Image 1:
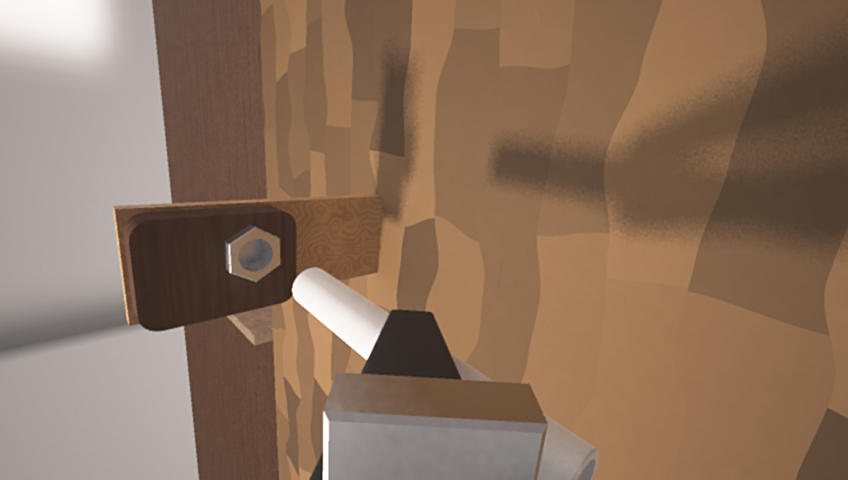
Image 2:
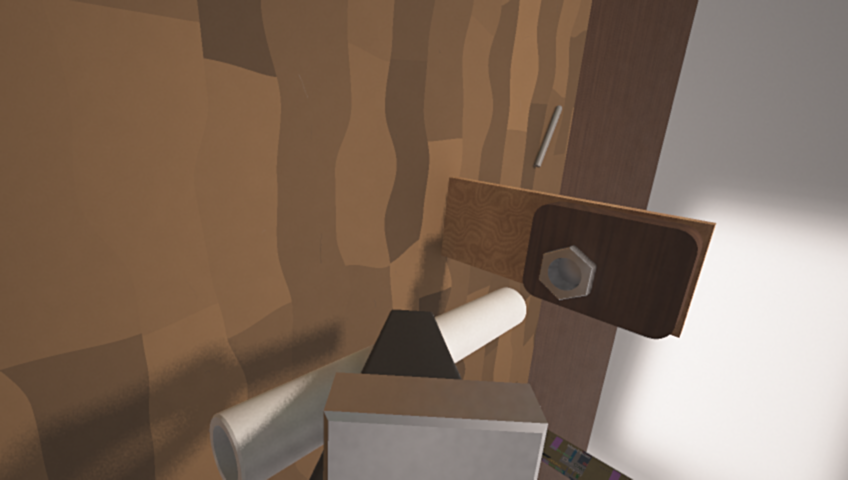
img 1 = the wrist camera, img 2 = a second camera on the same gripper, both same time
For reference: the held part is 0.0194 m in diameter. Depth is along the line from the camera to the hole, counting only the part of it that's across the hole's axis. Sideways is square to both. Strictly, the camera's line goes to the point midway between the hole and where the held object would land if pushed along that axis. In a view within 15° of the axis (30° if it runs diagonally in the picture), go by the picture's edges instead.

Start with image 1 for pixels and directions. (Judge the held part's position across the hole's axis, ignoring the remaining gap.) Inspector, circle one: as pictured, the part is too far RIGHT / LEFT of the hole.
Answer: Right
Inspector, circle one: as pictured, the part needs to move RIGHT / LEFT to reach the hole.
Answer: Left
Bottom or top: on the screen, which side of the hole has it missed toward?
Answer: top
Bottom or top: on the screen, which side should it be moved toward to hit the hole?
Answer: bottom
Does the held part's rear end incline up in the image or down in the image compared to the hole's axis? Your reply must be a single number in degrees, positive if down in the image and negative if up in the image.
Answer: 2
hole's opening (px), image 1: x=256, y=255
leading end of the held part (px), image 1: x=311, y=286
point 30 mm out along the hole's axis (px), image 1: x=276, y=269
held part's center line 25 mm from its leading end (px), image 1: x=337, y=305
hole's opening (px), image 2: x=564, y=274
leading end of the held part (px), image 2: x=508, y=306
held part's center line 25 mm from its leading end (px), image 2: x=481, y=320
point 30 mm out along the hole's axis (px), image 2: x=544, y=285
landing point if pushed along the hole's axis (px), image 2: x=559, y=276
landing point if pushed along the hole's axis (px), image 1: x=260, y=250
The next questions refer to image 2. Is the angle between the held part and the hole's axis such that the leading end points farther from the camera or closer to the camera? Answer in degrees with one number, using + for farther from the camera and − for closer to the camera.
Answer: 1
